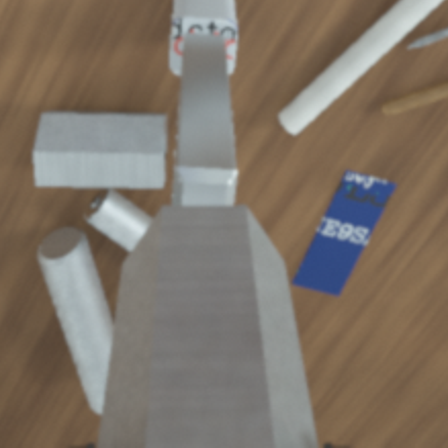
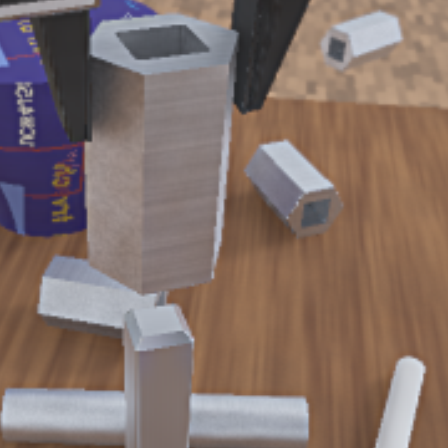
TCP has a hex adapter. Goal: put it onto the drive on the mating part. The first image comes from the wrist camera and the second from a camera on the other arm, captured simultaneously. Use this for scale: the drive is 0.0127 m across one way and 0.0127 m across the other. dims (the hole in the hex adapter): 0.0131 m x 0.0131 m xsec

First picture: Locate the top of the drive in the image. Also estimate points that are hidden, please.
[203, 201]

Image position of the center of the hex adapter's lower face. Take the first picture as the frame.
[203, 261]

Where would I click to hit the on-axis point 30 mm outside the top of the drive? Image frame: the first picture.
[204, 343]

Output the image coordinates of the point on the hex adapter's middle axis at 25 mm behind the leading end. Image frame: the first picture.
[207, 414]

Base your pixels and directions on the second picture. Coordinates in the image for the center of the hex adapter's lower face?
[156, 254]

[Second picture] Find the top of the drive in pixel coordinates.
[157, 320]

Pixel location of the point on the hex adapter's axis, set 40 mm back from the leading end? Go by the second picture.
[161, 63]

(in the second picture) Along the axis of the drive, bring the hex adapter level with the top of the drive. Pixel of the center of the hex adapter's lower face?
[155, 315]

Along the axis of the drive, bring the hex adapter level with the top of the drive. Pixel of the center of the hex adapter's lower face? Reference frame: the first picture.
[203, 194]

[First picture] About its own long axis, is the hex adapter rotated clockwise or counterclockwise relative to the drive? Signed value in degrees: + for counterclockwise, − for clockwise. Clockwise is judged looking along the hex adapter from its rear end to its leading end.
4

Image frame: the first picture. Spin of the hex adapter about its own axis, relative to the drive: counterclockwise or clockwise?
counterclockwise

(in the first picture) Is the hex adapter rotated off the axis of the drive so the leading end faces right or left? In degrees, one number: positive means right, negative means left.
-1

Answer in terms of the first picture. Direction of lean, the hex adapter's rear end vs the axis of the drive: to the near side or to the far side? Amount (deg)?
0°

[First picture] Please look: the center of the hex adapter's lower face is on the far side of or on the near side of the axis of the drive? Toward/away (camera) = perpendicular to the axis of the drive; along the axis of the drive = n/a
near side

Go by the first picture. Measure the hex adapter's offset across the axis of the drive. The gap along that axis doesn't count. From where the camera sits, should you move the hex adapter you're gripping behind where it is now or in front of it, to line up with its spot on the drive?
Behind

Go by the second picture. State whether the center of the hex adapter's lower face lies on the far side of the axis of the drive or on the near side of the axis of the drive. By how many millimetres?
far side, 1 mm

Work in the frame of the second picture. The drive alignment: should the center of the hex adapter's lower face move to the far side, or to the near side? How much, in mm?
near side, 1 mm
